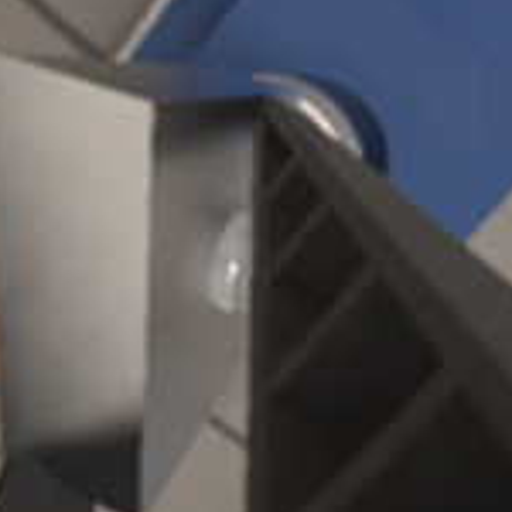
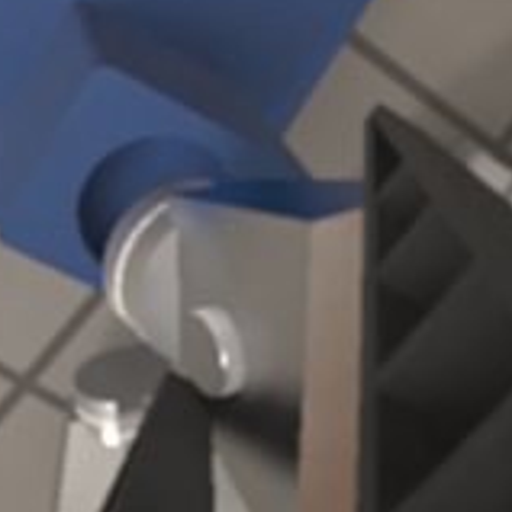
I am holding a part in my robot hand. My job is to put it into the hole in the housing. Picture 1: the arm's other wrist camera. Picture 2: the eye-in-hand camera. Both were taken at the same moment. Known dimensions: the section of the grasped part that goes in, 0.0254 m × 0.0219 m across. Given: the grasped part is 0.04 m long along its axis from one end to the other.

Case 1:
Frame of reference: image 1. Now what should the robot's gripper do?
Swing the part's rear end 18° right and 7° to the near side, pivoting on its leading end. Roll it 32° clockwise, as seen from its rear end. Shift the part 1.7 mm right and 2.5 mm to the far side. Then slide it straight in.
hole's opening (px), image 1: (300, 157)
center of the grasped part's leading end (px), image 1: (283, 160)
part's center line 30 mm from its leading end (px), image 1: (128, 266)
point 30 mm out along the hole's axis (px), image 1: (249, 275)
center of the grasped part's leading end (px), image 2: (176, 254)
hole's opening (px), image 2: (159, 211)
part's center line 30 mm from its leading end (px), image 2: (316, 360)
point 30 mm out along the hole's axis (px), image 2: (206, 326)
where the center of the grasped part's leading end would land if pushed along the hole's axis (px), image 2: (165, 229)
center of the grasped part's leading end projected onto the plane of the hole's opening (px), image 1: (294, 136)

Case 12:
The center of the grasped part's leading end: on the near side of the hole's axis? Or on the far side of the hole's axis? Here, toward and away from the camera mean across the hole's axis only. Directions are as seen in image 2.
far side

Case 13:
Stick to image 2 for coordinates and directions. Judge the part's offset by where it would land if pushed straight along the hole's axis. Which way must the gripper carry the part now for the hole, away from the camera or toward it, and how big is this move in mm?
Toward the camera, 3.0 mm.
